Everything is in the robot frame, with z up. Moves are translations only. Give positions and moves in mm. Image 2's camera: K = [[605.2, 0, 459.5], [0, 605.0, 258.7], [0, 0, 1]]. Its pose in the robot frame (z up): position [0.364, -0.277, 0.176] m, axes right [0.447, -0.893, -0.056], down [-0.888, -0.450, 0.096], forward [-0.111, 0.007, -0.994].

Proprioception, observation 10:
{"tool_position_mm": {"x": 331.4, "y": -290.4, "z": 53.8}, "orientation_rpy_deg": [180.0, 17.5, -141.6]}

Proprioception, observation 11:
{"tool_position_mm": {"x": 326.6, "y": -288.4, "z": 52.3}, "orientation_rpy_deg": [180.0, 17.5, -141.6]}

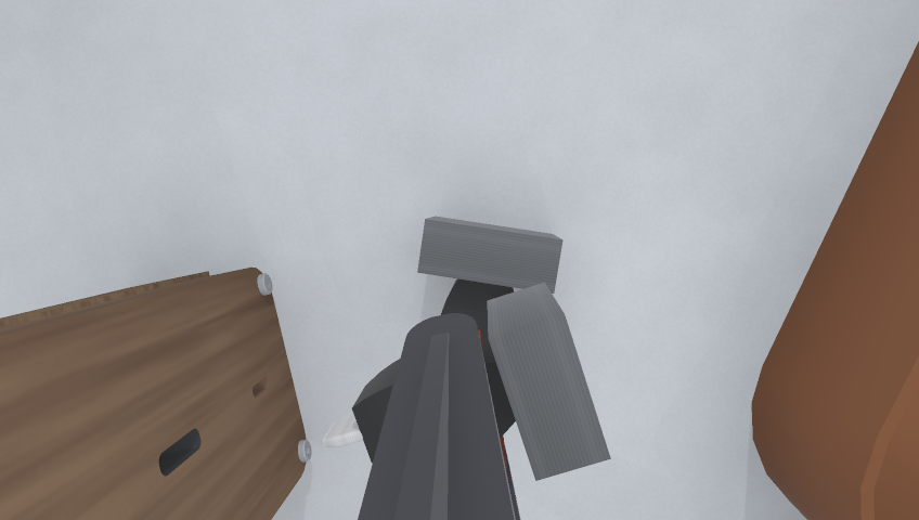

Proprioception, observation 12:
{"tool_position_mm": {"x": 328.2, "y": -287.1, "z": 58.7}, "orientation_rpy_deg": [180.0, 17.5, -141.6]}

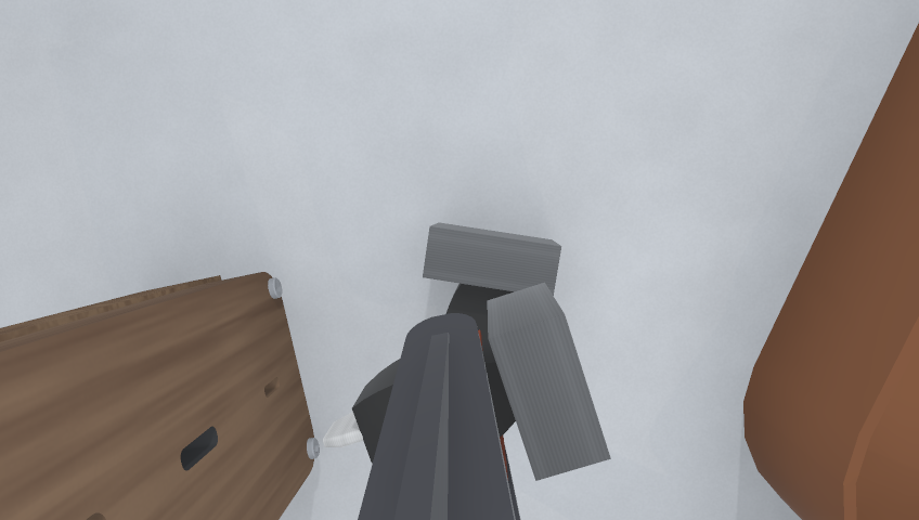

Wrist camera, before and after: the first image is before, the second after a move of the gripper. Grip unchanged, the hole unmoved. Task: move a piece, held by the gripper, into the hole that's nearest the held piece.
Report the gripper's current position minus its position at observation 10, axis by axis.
{"x": -3.2, "y": 3.3, "z": 4.9}
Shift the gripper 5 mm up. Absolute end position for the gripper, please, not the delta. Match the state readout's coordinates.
{"x": 328.2, "y": -287.1, "z": 63.7}
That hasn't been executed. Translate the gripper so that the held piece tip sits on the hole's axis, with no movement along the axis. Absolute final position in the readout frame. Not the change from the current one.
{"x": 329.9, "y": -285.8, "z": 58.6}
